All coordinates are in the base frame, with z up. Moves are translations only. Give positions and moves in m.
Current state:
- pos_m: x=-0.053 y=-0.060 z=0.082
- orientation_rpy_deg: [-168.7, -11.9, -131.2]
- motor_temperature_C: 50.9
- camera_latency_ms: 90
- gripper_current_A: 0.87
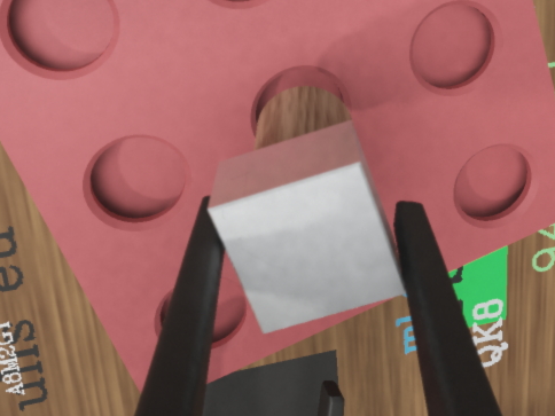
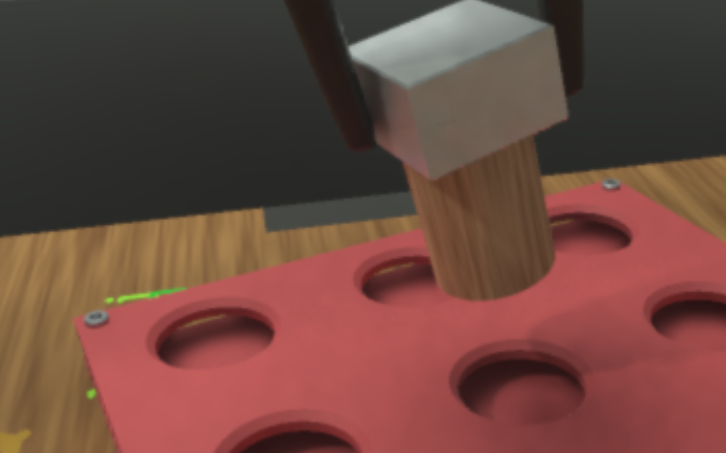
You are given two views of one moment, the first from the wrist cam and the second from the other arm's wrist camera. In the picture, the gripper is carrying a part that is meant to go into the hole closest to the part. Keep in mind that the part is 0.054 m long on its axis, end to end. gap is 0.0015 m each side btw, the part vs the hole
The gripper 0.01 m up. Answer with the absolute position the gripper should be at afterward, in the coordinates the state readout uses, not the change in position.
x=-0.053 y=-0.060 z=0.092
